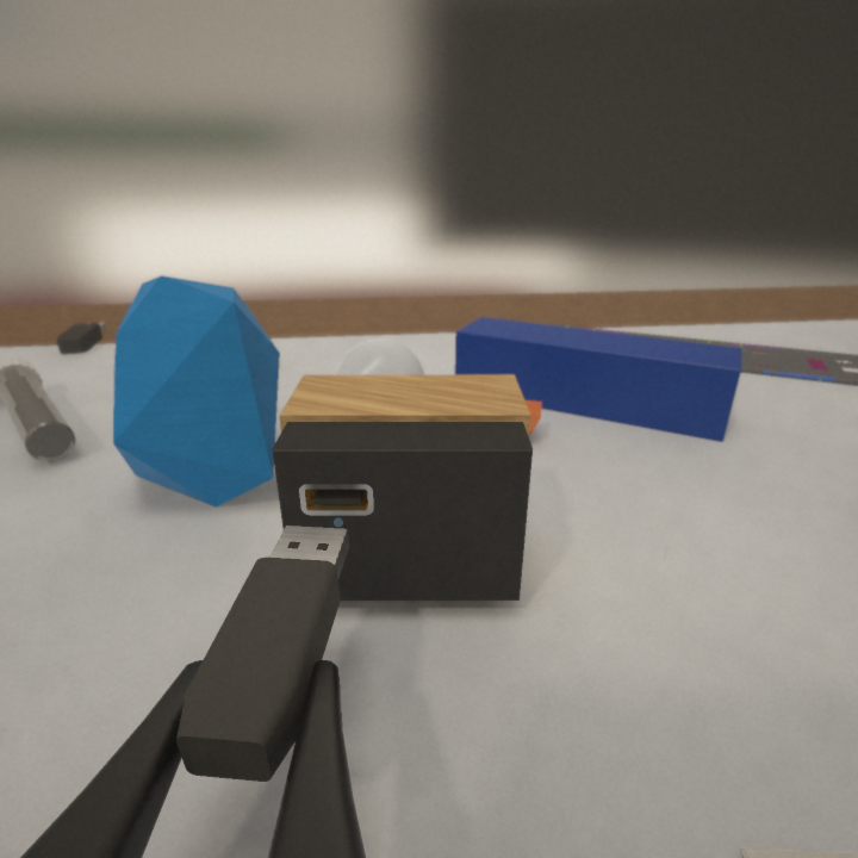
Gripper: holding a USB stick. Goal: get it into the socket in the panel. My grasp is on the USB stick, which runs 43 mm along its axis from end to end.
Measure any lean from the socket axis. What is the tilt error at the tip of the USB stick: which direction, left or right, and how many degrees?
Right, 4°
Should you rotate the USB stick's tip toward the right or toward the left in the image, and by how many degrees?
Toward the left, 4°
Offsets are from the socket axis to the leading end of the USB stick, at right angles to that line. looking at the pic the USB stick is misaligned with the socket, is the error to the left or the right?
to the left
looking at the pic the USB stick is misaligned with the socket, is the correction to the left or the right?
to the right
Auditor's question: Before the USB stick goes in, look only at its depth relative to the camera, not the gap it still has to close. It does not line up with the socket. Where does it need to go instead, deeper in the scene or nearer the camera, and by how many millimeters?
Nearer the camera, 2.7 mm
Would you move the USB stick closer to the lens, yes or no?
Yes
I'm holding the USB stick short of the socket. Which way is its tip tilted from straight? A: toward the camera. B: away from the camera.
A
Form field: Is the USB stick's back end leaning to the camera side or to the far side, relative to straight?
The back end leans 4° to the far side.
